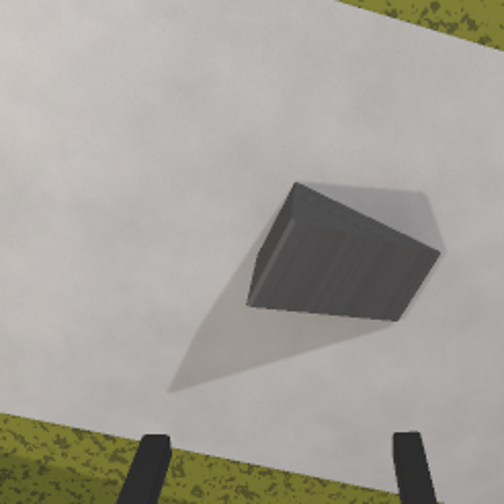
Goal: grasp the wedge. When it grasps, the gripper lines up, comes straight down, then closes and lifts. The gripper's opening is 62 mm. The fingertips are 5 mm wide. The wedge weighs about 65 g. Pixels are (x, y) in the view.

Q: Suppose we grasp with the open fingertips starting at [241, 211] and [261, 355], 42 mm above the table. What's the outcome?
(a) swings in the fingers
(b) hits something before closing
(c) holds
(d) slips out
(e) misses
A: d
